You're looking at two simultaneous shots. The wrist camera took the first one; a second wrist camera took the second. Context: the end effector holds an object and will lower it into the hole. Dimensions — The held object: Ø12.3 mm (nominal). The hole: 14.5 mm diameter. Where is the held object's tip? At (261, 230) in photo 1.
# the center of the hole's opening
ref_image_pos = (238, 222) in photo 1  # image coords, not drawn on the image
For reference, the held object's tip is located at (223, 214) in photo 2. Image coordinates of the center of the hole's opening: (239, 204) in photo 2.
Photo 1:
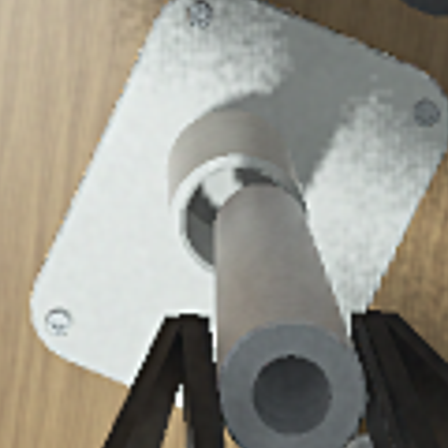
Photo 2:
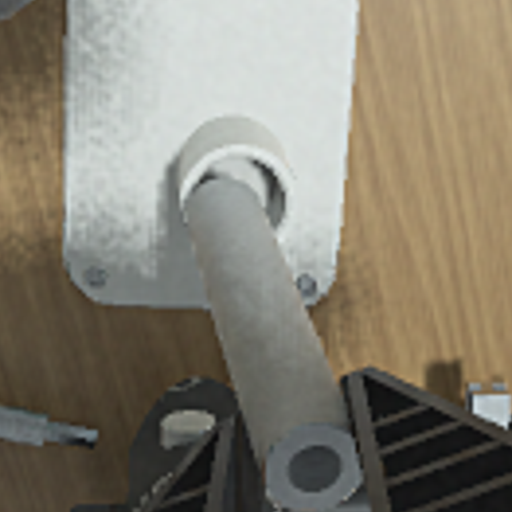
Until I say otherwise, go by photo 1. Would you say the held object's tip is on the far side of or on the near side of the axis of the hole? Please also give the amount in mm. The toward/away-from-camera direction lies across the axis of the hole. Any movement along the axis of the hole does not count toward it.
0.6 mm to the far side
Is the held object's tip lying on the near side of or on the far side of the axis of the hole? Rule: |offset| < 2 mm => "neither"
neither
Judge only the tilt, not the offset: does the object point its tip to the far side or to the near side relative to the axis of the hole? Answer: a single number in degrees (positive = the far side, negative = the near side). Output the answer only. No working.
10
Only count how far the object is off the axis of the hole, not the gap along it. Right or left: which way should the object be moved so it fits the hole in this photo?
left
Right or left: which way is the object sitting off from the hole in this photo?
right
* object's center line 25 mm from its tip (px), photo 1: (268, 271)
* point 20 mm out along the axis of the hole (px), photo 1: (248, 280)
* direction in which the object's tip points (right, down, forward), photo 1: [0.04, 0.03, 1.00]
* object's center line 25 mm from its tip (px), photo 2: (249, 286)
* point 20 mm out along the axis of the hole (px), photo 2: (247, 240)
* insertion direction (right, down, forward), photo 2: [-0.12, -0.38, 0.92]
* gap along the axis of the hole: 2.9 mm
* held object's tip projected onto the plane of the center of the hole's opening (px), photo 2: (222, 209)
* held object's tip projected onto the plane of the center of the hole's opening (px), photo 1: (259, 223)
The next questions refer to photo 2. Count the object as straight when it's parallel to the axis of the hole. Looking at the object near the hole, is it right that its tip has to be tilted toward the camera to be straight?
No
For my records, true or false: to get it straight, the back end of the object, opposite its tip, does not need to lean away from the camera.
True
